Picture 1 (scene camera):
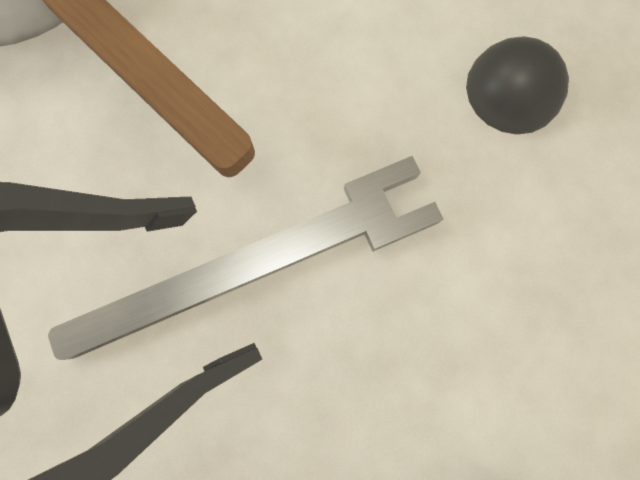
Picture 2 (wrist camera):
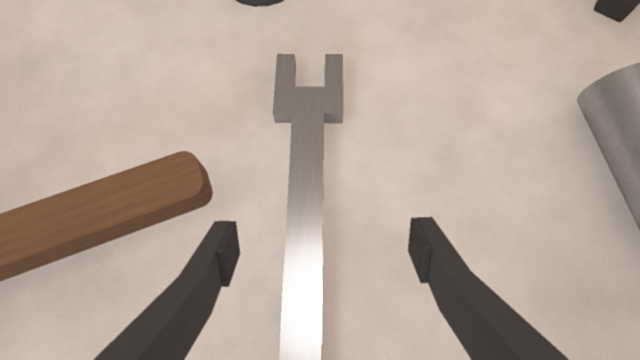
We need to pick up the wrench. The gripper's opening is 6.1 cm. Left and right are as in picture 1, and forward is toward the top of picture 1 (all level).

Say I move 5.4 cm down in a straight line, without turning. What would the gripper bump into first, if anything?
The table
